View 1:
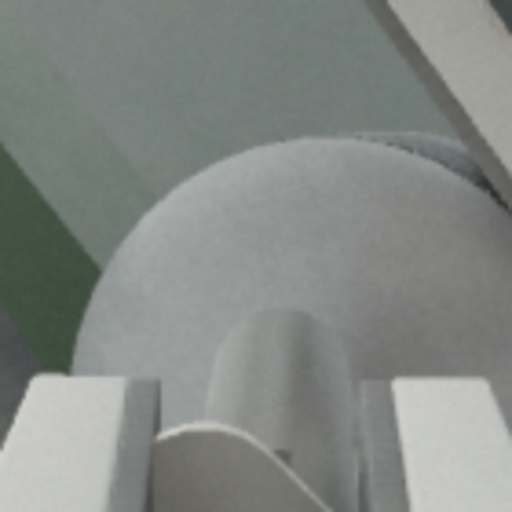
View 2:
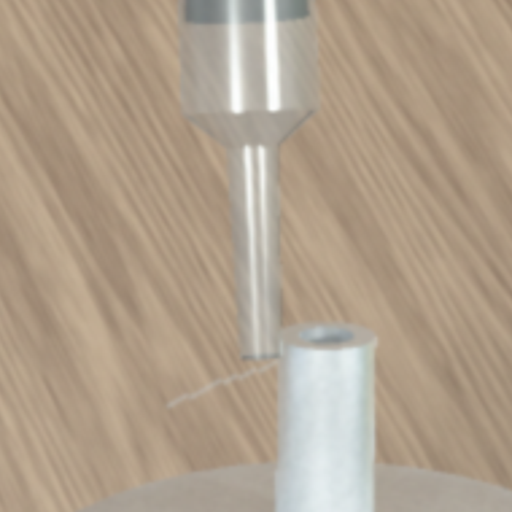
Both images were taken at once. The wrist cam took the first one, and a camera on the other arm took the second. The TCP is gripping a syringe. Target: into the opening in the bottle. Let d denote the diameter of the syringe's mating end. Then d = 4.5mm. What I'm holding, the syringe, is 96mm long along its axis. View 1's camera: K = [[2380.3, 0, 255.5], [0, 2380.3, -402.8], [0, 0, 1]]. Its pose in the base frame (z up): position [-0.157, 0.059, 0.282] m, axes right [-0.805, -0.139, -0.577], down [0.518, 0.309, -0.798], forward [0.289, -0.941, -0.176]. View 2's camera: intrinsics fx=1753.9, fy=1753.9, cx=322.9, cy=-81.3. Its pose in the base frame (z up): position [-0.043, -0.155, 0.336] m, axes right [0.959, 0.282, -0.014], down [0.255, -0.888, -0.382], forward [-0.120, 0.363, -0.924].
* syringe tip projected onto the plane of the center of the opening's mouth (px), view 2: [261, 366]
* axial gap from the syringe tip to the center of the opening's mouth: 0.8 mm
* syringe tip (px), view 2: [261, 357]
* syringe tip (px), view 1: [284, 326]
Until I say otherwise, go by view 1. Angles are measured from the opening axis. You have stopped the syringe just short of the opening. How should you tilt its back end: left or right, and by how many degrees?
Left, 9°
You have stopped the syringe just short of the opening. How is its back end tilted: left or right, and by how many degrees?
Right, 9°
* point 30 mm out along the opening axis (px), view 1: [234, 491]
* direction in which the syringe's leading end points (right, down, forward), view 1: [0.03, 0.09, 1.00]
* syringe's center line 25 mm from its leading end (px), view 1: [280, 389]
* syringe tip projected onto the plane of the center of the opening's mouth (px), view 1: [286, 326]
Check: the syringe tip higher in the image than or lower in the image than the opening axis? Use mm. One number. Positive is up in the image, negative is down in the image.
10.6
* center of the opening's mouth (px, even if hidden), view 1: [293, 441]
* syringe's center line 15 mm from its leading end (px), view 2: [253, 178]
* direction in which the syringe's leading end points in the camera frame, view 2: [0.05, 0.99, -0.13]
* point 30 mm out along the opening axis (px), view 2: [330, 4]
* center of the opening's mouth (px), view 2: [326, 335]
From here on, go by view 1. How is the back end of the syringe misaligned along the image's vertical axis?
Tilted down
